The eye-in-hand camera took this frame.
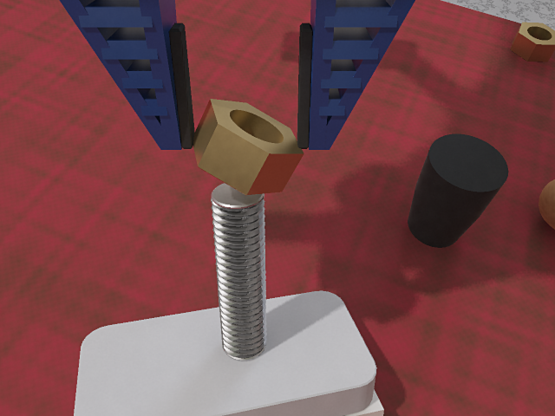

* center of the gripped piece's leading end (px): [236, 166]
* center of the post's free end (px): [237, 192]
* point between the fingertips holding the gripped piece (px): [245, 144]
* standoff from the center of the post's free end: 6 mm
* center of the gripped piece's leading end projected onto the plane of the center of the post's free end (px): [237, 192]
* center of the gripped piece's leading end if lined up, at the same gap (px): [236, 166]
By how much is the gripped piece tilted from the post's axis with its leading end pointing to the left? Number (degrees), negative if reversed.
26.8
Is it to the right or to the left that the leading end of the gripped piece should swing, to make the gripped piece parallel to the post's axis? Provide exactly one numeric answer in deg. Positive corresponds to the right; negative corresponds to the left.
26.8
